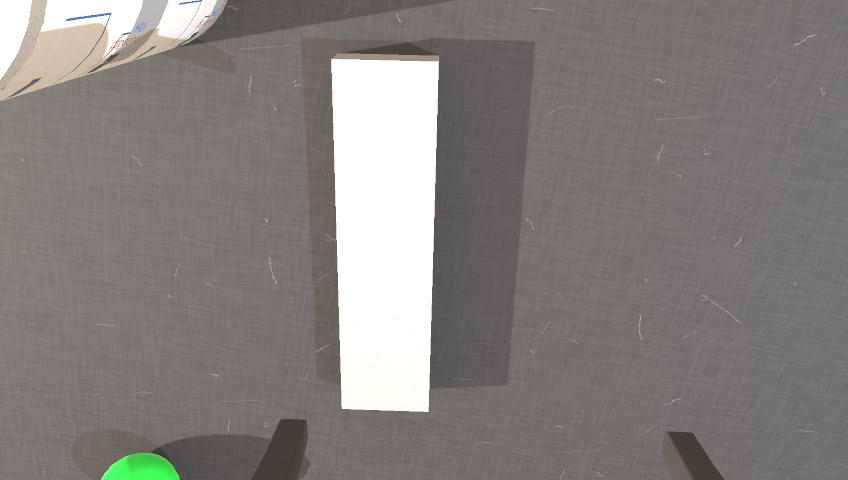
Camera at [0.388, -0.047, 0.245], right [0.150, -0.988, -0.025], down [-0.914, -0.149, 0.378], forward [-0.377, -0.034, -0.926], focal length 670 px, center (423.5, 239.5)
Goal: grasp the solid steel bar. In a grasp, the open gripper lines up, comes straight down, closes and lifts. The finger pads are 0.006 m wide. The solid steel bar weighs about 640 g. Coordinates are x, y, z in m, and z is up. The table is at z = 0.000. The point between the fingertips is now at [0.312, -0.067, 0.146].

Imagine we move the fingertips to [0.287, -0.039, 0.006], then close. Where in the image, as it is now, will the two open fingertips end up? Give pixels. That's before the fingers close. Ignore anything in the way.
[298, 239] and [463, 244]

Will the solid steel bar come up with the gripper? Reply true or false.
true

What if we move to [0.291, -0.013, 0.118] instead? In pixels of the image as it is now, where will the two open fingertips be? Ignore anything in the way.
[87, 392] and [366, 401]
